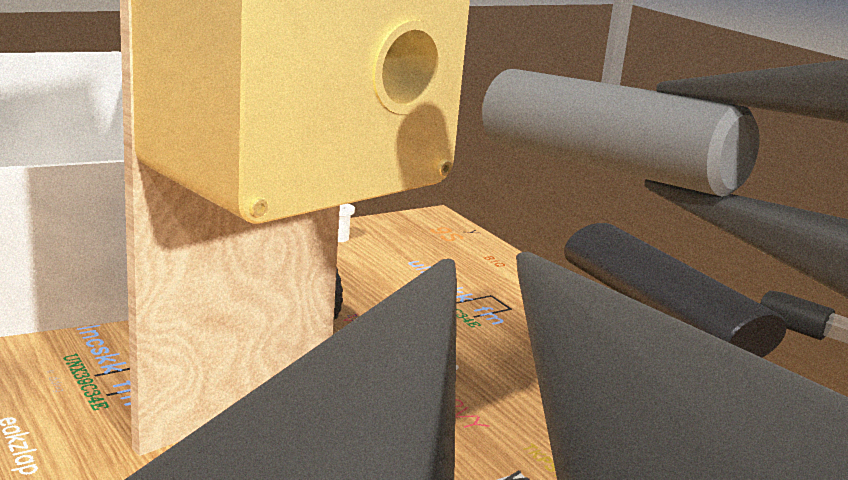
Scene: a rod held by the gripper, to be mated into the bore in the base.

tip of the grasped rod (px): (503, 106)
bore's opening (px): (410, 67)
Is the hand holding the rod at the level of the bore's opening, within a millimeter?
no
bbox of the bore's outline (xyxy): [382, 29, 438, 105]
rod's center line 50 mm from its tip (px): (660, 137)
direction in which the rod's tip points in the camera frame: [-0.69, -0.23, 0.68]
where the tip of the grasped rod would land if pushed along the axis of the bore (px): (415, 78)
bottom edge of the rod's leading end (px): (495, 136)
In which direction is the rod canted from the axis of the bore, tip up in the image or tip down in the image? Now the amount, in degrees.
down, 5.2°
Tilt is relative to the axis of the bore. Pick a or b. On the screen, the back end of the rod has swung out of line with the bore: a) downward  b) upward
b
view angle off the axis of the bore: 44.9°
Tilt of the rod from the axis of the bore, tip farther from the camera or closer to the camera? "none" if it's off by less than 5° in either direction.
none
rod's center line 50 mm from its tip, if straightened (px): (657, 156)
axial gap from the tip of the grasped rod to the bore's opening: 35 mm
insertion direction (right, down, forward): [-0.68, -0.32, 0.65]
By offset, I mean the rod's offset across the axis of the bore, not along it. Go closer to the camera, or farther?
Closer.
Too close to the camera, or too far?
Too far.
